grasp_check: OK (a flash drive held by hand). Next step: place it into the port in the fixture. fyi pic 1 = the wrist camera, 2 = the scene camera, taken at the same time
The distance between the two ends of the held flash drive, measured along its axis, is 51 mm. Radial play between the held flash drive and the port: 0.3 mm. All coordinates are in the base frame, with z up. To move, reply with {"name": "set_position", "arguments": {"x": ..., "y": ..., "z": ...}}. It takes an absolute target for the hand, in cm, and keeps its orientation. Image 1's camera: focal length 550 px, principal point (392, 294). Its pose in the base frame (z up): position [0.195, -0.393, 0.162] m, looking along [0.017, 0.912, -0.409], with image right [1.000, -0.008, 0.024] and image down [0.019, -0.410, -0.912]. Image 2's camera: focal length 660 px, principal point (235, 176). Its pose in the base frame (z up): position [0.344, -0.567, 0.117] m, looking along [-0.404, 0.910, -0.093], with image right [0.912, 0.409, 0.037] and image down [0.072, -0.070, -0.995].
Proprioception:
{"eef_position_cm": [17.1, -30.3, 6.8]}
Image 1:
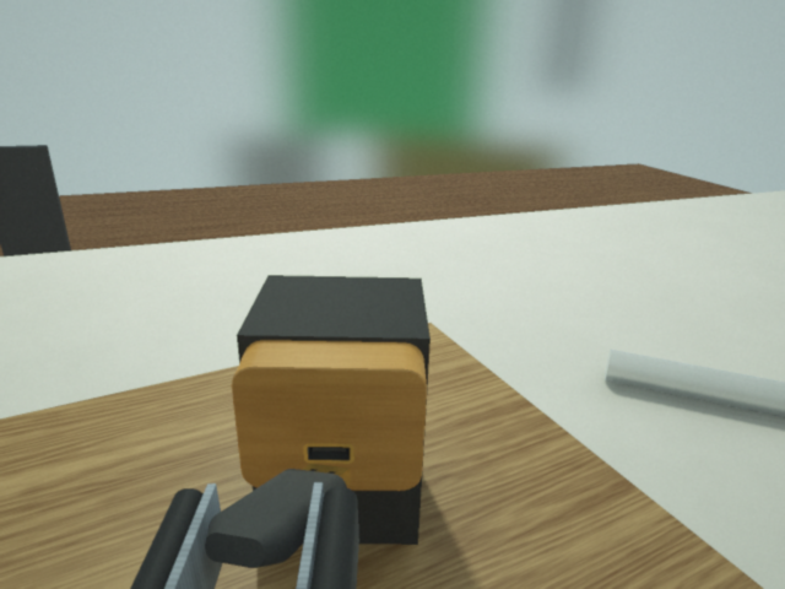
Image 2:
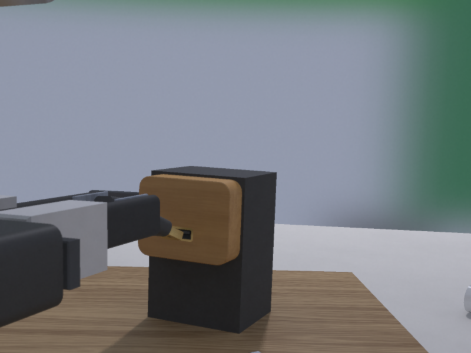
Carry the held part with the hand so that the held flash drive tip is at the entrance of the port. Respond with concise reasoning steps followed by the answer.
Now at [17.1, -30.3, 6.8]
Move by [-0.1, 0.9, 0.0]
x: 17.1 - 0.1 = 17.0
y: -30.3 + 0.9 = -29.4
z: 6.8 + 0.0 = 6.8
Answer: {"name": "set_position", "arguments": {"x": 17.0, "y": -29.4, "z": 6.8}}

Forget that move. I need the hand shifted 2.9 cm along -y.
{"name": "set_position", "arguments": {"x": 17.1, "y": -33.2, "z": 6.8}}
